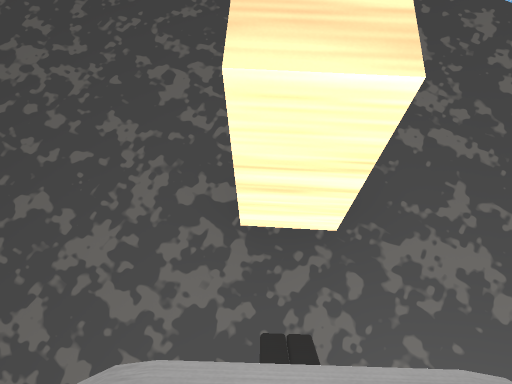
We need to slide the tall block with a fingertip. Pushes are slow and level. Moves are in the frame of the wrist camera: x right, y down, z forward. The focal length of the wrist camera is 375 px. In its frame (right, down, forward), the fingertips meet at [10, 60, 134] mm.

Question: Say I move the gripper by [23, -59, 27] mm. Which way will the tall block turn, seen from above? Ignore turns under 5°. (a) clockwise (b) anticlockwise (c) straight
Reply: b

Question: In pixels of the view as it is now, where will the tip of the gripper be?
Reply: [333, 194]

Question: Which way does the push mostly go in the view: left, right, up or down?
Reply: up
